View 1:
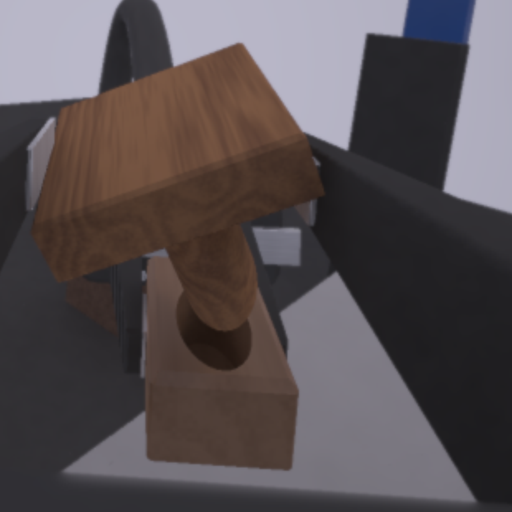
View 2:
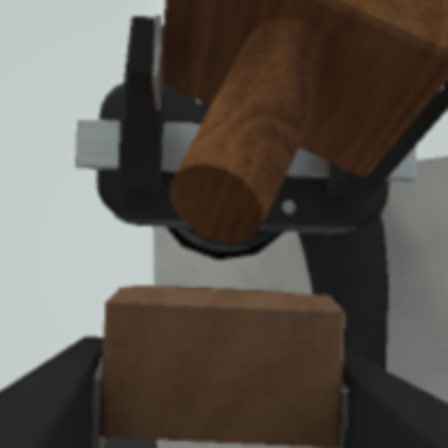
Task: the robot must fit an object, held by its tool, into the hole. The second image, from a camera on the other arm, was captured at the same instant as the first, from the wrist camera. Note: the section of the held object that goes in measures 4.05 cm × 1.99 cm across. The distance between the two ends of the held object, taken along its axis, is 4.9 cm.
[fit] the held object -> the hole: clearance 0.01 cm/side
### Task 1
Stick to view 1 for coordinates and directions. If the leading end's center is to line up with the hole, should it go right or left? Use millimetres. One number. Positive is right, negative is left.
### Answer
-0.4
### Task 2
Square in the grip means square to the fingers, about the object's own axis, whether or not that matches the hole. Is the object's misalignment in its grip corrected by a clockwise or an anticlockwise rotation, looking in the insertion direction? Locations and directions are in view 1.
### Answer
Clockwise
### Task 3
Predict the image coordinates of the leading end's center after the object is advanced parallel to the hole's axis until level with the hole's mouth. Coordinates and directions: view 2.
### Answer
(211, 288)
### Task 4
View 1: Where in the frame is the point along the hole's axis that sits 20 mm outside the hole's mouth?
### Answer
(217, 252)
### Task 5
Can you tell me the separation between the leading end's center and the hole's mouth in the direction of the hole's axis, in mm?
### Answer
16.3 mm
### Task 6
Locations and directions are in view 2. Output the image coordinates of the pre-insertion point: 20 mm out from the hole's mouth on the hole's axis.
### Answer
(216, 187)
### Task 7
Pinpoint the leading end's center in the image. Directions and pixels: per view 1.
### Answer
(217, 269)
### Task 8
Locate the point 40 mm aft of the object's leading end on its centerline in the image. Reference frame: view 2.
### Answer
(294, 50)
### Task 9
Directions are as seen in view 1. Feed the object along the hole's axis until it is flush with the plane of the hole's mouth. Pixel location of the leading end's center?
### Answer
(213, 325)
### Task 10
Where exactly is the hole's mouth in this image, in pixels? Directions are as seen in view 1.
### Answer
(212, 320)
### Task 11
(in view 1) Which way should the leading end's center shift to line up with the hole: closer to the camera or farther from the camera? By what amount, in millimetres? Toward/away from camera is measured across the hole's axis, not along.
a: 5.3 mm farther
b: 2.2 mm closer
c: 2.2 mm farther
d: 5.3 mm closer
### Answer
c
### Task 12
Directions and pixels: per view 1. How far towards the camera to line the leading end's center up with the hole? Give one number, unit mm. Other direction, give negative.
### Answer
-2.2
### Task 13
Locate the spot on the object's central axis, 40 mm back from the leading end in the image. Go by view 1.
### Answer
(166, 147)
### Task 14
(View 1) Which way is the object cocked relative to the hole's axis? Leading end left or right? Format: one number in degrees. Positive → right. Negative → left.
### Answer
21
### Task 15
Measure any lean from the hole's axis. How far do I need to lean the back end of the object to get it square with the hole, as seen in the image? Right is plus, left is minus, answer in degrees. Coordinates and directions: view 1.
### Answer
21°
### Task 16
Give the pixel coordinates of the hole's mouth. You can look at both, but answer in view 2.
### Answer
(212, 288)
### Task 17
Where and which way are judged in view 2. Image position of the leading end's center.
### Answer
(214, 207)
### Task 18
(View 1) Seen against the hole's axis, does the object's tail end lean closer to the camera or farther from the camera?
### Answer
Closer
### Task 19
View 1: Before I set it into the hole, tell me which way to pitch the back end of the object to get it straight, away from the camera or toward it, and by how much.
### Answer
Away from the camera by 18°
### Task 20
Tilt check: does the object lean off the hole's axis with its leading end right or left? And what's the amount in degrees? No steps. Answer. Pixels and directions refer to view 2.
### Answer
Left, 23°
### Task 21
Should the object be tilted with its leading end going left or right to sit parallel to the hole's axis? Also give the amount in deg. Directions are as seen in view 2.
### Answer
Right, 23°
